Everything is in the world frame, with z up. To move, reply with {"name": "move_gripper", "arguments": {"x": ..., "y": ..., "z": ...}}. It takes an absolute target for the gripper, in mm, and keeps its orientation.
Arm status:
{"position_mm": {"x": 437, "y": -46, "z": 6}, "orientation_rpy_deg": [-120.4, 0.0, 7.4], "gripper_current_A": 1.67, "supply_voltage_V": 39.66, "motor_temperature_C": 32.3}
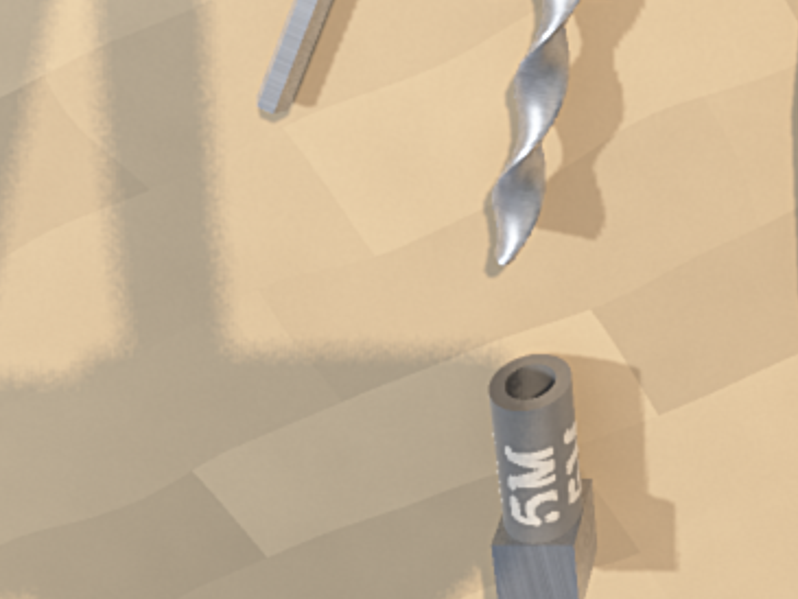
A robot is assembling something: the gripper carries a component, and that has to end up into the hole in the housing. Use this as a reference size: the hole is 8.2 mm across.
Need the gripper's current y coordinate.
-46 mm
